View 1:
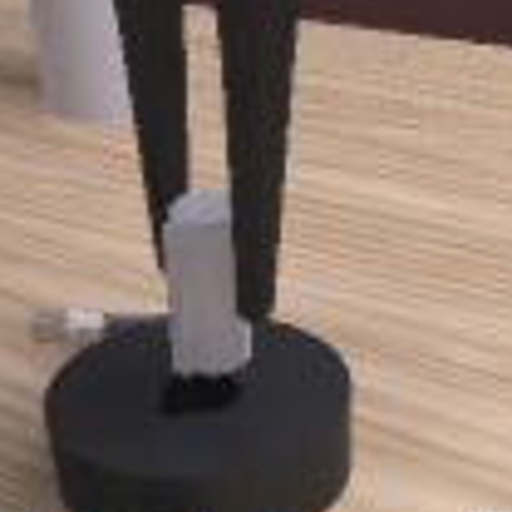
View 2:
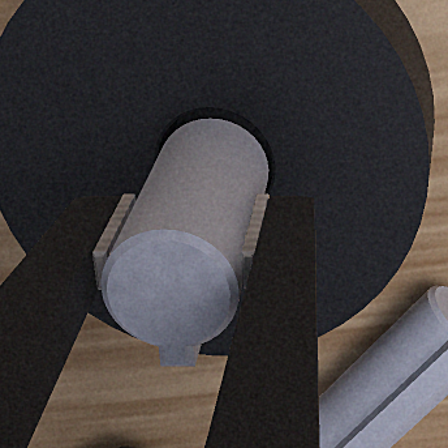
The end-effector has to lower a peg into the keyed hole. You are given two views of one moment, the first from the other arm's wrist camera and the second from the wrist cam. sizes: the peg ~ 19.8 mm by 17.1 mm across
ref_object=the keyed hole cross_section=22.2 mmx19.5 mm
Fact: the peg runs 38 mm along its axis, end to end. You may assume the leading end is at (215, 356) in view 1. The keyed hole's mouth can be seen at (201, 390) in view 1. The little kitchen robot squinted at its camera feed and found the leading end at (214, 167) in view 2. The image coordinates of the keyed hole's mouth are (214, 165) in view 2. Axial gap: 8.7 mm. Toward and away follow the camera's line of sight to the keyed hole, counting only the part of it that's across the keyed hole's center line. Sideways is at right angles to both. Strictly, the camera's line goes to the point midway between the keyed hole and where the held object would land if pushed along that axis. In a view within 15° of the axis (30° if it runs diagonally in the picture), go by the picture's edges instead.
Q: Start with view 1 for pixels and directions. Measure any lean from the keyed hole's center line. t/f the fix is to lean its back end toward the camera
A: false
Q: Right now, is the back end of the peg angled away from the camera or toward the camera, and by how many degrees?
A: Toward the camera, 5 degrees
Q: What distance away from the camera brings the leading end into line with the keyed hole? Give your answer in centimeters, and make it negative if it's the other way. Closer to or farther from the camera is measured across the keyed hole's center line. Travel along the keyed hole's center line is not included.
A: -0.04
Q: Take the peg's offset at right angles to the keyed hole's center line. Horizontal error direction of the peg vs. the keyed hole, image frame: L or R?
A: R
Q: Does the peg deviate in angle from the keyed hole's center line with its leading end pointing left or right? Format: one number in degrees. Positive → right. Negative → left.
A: -2
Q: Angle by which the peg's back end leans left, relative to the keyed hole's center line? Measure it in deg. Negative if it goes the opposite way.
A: -2
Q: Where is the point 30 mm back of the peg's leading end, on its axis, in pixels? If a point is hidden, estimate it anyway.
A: (209, 242)
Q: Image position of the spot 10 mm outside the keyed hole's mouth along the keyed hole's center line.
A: (197, 354)
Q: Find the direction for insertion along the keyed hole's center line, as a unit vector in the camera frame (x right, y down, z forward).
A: [0.05, 0.79, 0.61]
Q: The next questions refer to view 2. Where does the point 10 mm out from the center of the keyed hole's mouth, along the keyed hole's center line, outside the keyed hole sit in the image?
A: (199, 189)
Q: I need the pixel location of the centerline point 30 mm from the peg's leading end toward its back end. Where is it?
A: (180, 260)
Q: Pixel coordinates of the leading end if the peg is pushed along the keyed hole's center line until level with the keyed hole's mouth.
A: (227, 146)
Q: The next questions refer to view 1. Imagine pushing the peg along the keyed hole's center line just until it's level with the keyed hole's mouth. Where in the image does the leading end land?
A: (217, 388)
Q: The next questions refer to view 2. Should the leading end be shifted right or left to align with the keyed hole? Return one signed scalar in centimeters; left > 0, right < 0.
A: 0.02
